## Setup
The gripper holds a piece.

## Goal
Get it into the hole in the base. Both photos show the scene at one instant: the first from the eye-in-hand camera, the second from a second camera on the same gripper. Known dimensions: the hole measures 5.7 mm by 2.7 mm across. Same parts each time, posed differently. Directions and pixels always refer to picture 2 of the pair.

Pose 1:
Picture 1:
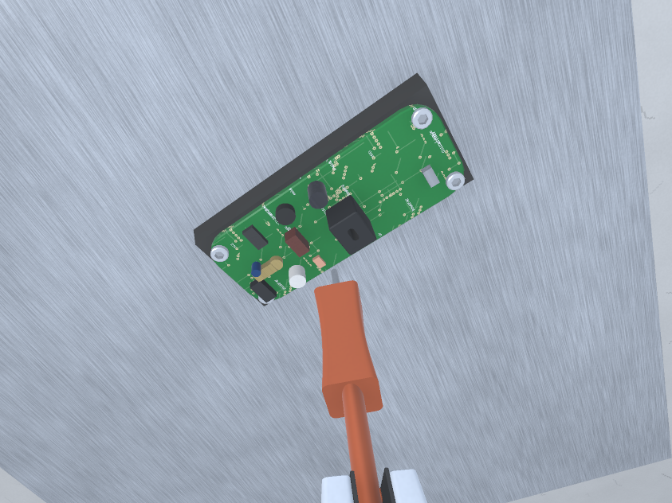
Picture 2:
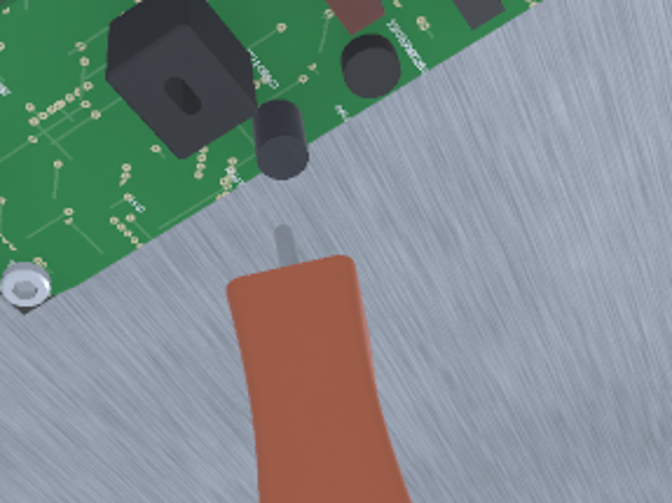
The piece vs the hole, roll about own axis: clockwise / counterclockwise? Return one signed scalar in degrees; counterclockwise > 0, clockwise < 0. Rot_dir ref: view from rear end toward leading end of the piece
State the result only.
-23
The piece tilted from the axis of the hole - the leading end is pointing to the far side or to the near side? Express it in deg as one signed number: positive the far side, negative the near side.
0
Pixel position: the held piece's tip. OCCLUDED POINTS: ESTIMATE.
(285, 240)
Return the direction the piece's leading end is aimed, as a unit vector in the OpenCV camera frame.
[-0.13, -0.59, 0.80]

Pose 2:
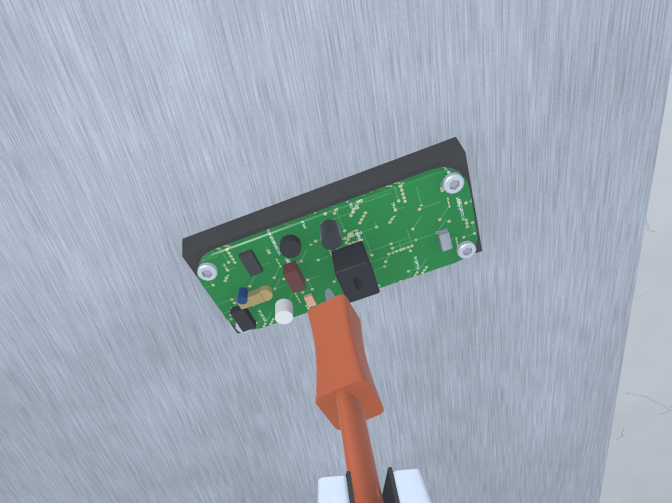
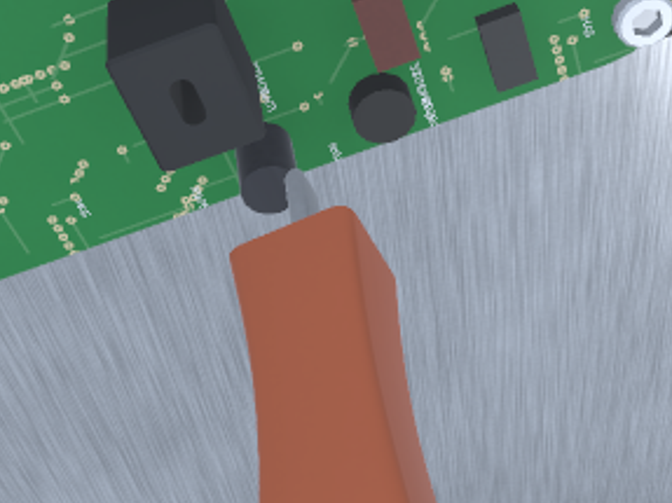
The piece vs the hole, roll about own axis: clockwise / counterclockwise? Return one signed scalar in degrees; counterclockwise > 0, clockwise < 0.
6
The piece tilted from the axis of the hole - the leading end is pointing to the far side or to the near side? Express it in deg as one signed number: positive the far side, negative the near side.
-5
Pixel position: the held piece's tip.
(300, 183)
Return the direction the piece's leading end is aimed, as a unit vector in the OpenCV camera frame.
[-0.11, -0.68, 0.73]

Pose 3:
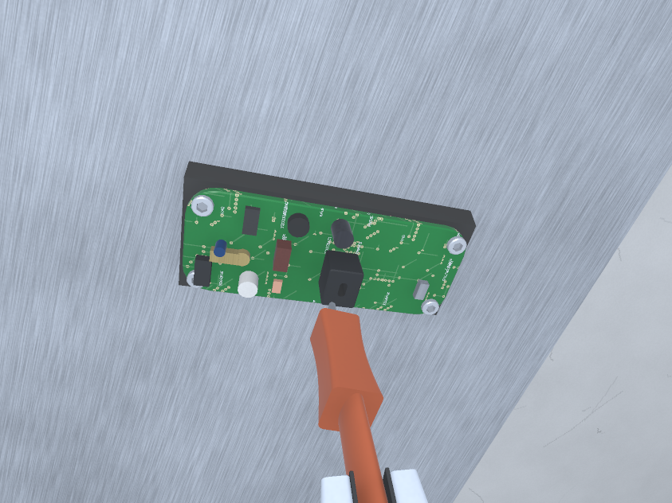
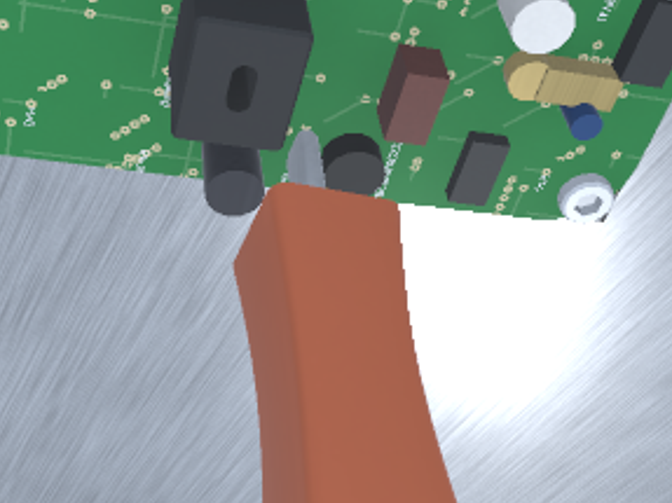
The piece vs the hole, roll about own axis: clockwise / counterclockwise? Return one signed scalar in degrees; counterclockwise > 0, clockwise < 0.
-5
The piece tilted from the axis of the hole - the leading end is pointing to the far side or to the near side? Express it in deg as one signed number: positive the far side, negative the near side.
-7
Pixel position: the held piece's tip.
(301, 144)
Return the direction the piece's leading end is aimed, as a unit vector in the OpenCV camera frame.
[-0.10, -0.74, 0.67]

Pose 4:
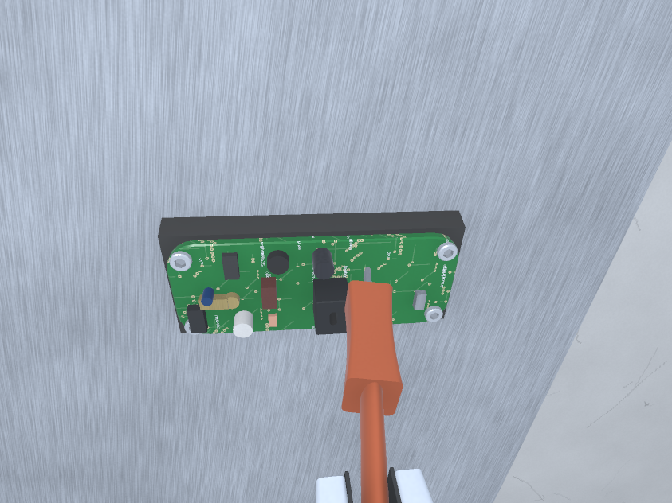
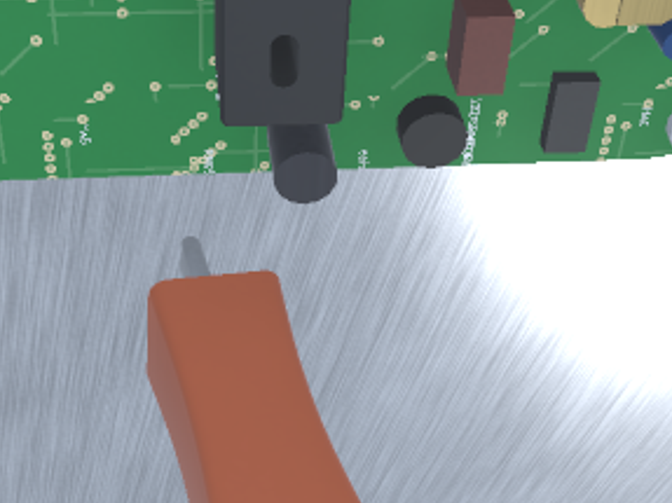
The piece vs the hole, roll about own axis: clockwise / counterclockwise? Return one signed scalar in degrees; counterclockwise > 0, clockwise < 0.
-3
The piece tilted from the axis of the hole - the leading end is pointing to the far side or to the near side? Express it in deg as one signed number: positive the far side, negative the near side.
2
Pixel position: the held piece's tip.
(189, 252)
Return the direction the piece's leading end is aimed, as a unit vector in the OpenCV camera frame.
[-0.26, -0.57, 0.78]

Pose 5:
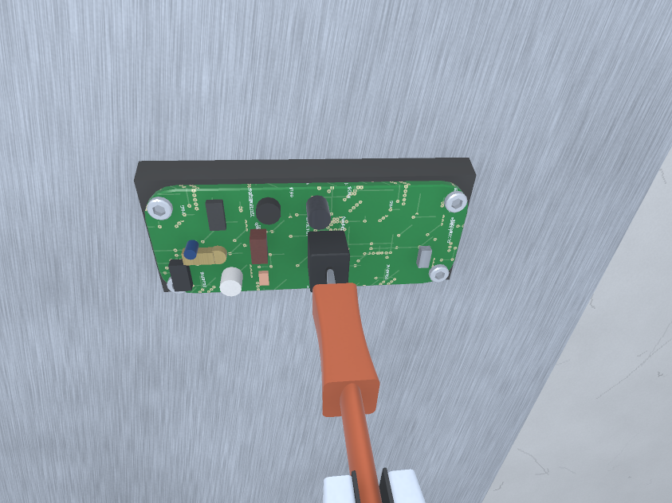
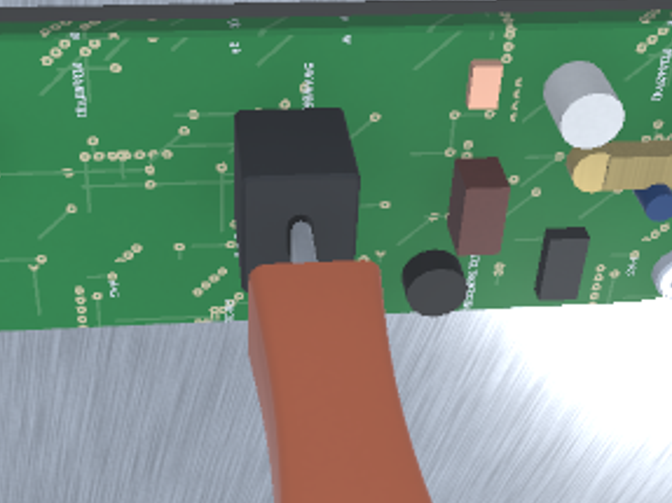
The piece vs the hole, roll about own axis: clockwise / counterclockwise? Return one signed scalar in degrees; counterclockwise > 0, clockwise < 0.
0
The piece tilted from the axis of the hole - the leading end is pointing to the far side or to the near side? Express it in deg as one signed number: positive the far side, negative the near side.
0
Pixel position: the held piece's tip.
(300, 237)
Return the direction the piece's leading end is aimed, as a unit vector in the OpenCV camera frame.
[-0.11, -0.59, 0.80]

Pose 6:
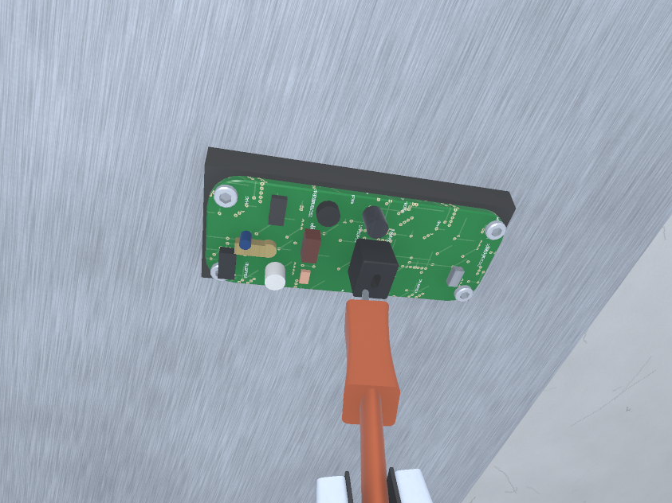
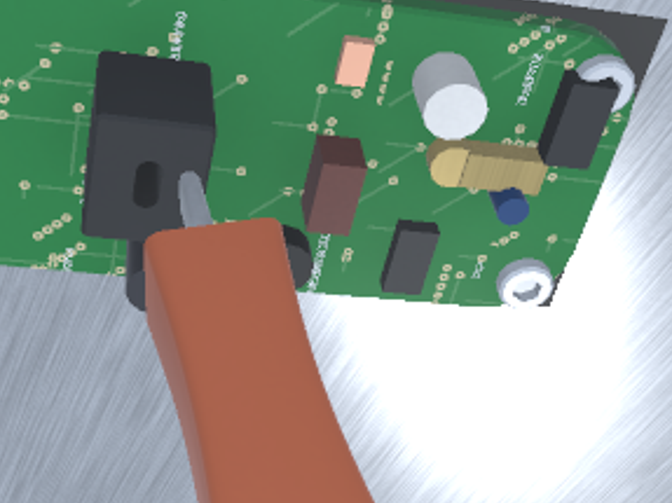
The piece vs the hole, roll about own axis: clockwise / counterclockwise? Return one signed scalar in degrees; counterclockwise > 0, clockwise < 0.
9
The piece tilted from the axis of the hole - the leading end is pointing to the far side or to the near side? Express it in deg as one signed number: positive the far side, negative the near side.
-7
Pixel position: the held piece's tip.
(188, 187)
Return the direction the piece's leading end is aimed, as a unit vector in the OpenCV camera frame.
[-0.25, -0.67, 0.70]
